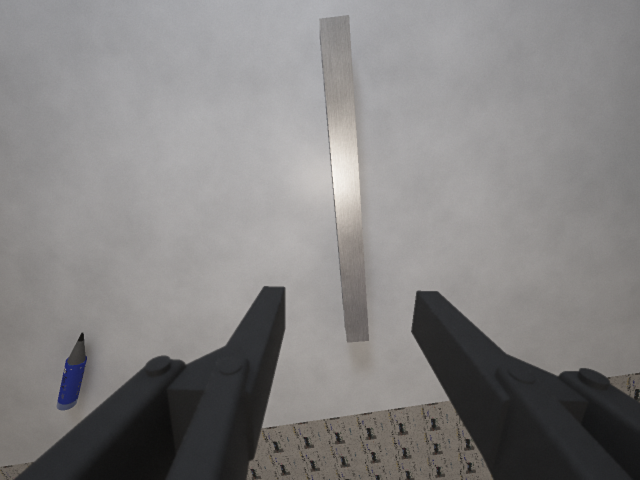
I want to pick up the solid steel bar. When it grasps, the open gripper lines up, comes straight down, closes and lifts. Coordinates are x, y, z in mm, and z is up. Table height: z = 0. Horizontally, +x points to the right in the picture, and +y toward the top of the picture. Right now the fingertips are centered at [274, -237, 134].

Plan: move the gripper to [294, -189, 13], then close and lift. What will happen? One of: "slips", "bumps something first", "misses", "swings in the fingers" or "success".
success

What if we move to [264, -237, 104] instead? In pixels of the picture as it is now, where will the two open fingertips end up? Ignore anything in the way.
[272, 278] and [371, 280]

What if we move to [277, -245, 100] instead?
[299, 290] and [394, 292]

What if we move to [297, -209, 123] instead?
[343, 232] and [467, 236]

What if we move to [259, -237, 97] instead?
[265, 272] and [360, 275]
